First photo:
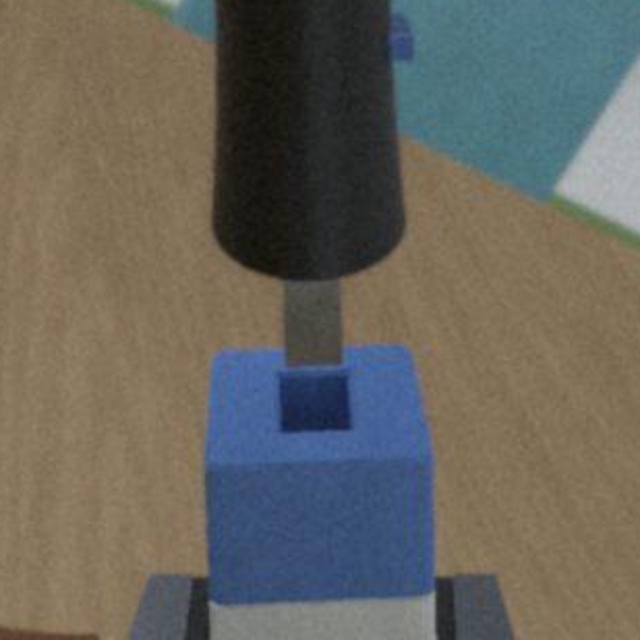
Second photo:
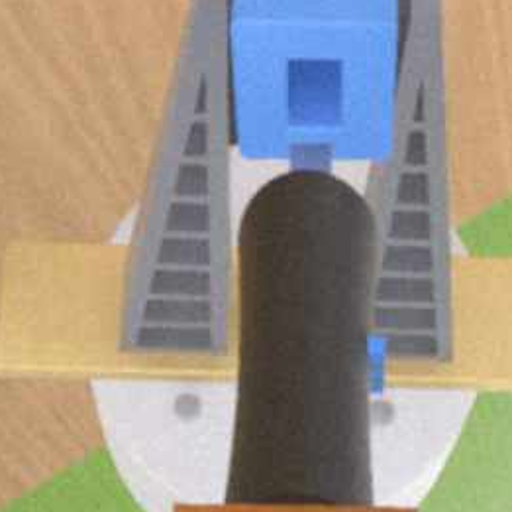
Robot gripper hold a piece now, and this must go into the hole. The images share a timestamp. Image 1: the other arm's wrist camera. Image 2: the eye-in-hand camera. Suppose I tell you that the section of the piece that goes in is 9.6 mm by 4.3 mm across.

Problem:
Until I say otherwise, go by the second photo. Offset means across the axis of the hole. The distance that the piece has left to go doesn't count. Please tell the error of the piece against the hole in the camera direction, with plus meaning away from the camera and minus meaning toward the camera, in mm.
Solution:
+4 mm
